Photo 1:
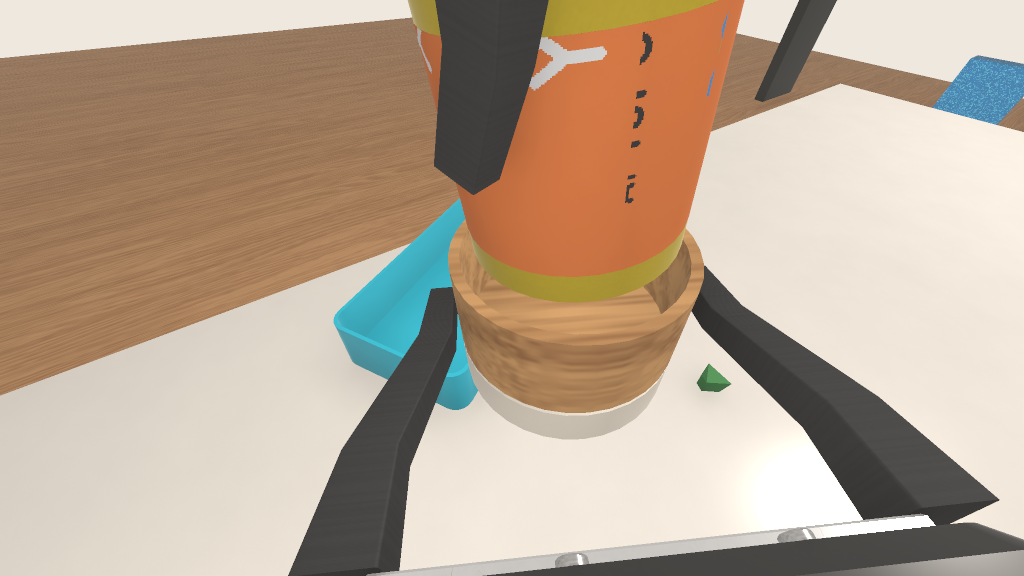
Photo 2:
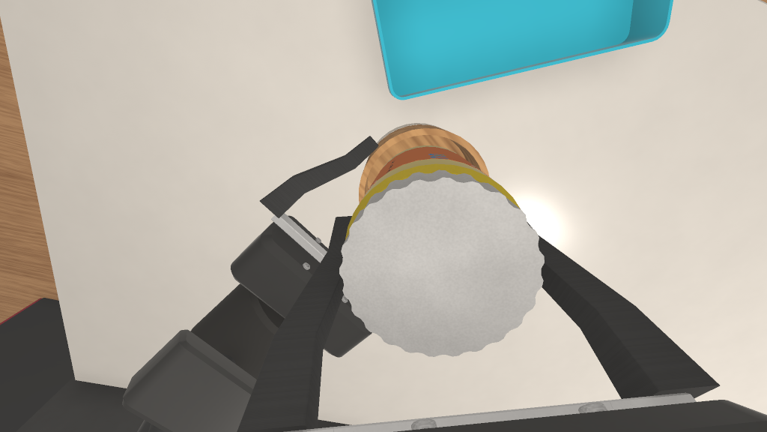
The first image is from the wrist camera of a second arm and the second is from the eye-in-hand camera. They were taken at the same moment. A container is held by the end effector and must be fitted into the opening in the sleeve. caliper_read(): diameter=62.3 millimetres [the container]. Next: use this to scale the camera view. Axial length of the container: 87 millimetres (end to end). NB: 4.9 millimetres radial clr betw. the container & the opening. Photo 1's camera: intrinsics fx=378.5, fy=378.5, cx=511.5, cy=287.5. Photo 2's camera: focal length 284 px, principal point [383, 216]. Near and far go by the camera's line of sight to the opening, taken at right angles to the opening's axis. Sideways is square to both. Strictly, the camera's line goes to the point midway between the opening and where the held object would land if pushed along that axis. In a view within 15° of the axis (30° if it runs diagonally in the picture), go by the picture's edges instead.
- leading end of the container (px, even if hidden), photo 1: [572, 230]
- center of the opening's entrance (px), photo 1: [571, 246]
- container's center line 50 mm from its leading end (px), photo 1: [570, 46]
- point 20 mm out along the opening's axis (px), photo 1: [576, 190]
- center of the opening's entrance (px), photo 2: [424, 196]
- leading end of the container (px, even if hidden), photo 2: [425, 200]
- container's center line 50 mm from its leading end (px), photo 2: [430, 231]
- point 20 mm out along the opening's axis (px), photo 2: [428, 207]
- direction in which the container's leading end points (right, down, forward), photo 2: [0.10, -0.32, 0.94]
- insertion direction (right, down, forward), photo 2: [0.01, -0.36, 0.93]
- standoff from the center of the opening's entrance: 6.1 mm
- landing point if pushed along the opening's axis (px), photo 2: [424, 196]
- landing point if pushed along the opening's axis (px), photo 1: [571, 246]
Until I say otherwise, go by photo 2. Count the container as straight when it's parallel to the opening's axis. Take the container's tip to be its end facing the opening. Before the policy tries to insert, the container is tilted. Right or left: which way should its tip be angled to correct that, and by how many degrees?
Left, 3 degrees
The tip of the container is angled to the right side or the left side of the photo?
It is angled to the right side.
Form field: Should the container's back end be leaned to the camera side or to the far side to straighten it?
The back end should be leaned 4° to the far side.
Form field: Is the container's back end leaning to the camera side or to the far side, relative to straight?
The back end leans 4° to the camera side.
